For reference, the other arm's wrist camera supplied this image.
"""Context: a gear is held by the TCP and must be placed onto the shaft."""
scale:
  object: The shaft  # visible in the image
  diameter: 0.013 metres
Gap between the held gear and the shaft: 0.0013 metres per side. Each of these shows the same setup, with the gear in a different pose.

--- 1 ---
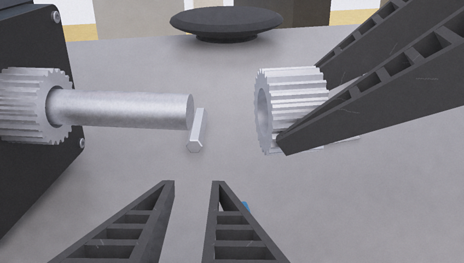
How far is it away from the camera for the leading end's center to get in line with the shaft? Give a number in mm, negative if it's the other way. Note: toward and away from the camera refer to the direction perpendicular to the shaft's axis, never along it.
8.9
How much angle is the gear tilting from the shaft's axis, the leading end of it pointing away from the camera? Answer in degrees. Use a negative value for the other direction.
-15
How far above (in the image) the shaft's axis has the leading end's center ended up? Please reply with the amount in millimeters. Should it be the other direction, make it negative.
1.0
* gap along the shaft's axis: 25.8 mm

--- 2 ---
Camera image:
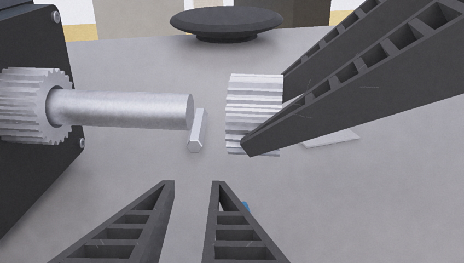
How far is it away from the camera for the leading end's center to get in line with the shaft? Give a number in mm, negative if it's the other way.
0.0
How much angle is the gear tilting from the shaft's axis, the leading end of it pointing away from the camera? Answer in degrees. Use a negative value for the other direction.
0
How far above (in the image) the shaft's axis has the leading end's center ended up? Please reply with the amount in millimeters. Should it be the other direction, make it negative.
0.0
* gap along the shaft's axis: 14.4 mm

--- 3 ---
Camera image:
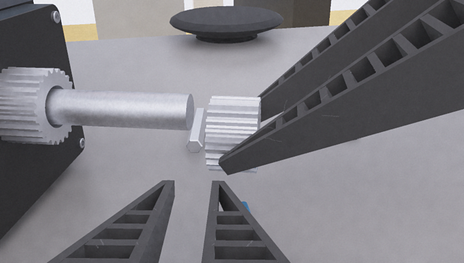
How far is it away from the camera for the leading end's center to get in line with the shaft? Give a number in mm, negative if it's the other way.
-9.4
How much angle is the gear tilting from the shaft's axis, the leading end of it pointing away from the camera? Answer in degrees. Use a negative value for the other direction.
0
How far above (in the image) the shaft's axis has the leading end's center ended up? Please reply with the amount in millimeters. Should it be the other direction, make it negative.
-7.2
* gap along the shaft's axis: 6.5 mm

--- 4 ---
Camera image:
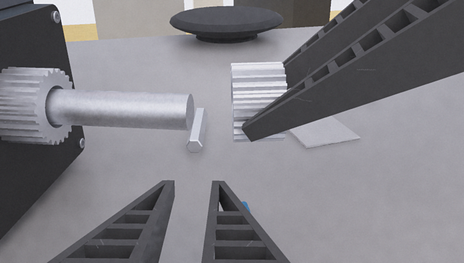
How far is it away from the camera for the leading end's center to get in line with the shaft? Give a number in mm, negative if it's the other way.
-3.0
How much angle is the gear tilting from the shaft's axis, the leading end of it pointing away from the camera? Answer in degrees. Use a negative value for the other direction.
-9
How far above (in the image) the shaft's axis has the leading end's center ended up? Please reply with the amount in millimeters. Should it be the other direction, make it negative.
3.8
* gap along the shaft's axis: 14.4 mm

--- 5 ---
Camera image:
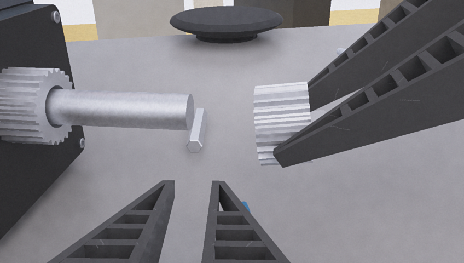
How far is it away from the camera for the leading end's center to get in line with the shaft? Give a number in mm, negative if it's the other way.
-1.9
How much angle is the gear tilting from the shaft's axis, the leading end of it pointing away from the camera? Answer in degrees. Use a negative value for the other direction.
3
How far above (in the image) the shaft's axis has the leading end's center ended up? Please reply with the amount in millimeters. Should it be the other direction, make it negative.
-3.7
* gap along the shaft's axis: 24.3 mm

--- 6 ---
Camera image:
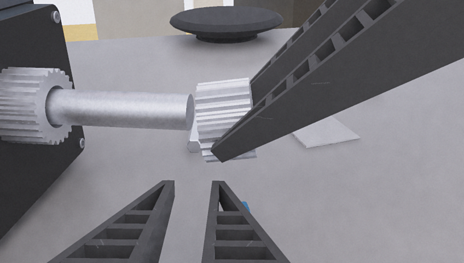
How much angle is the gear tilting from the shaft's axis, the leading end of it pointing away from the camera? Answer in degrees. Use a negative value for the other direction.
-2
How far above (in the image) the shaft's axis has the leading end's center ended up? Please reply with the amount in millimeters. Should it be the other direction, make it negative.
-3.5
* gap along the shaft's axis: 4.9 mm
